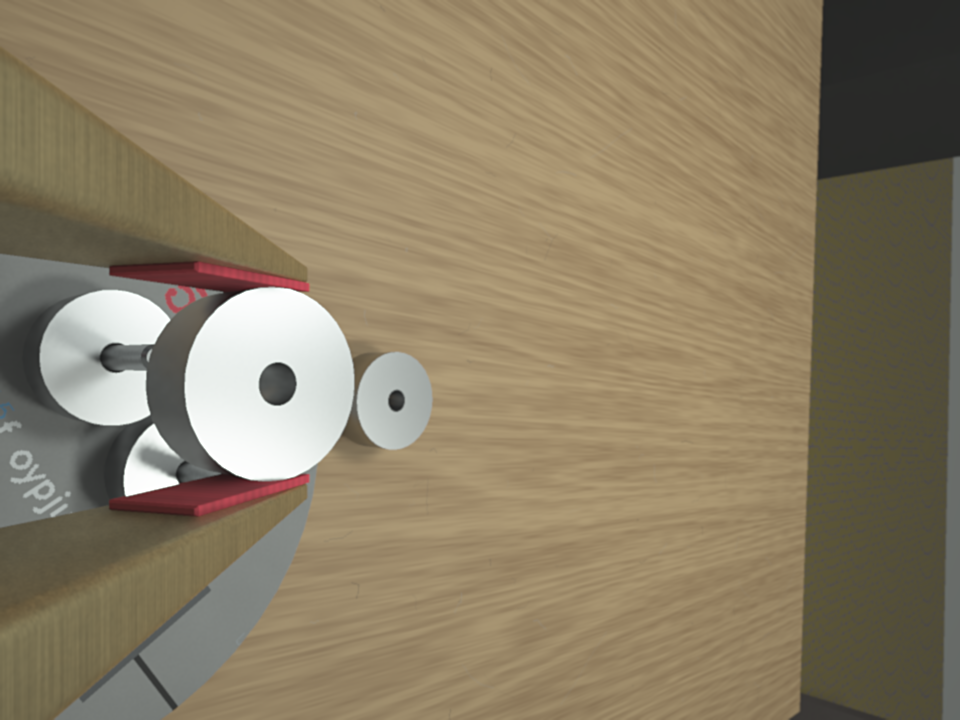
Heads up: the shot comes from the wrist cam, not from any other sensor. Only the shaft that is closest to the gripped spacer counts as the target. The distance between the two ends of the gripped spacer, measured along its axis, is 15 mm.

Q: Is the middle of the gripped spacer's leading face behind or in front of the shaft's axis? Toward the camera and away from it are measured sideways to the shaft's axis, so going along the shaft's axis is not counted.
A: in front
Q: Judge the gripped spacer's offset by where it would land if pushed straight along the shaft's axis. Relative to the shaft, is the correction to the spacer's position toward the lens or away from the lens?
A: Away from the lens
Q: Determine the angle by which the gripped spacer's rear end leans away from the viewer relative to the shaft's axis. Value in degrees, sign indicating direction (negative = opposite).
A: 2.2
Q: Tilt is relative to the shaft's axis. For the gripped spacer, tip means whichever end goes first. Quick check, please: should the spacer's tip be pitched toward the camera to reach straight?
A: No
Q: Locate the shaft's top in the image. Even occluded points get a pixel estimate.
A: (156, 357)
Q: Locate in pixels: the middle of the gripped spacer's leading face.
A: (235, 382)
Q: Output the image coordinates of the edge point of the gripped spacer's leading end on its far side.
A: (309, 382)
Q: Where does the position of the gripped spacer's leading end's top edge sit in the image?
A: (237, 293)
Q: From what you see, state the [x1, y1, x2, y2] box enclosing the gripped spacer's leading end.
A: [145, 293, 309, 472]
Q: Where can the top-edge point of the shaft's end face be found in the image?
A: (156, 348)
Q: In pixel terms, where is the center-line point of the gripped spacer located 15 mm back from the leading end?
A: (276, 384)
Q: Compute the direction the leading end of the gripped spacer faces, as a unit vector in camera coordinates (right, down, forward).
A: [-0.75, 0.00, 0.66]
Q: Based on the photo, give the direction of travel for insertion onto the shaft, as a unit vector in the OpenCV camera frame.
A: [-0.73, 0.00, 0.69]
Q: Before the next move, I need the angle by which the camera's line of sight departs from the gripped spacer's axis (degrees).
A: 30.0 degrees
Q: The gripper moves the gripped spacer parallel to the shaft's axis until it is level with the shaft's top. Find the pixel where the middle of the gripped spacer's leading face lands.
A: (149, 378)
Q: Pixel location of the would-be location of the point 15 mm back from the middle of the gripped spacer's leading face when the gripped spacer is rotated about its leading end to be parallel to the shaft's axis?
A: (274, 384)
